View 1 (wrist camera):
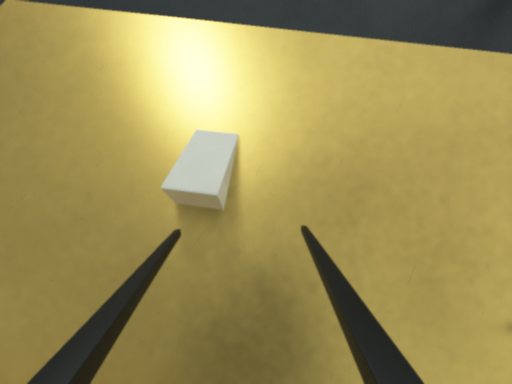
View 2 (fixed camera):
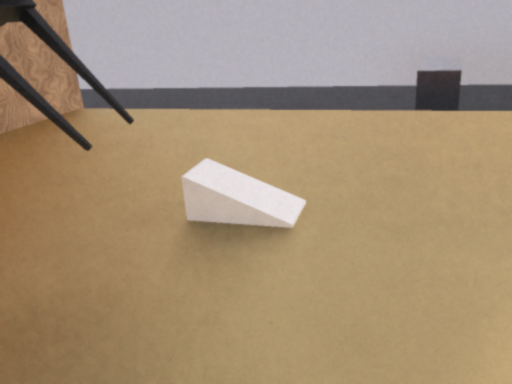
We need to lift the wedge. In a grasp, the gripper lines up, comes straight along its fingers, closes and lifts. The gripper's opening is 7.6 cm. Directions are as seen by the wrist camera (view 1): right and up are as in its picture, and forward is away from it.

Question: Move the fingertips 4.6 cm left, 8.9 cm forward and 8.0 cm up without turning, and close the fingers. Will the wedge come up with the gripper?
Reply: No
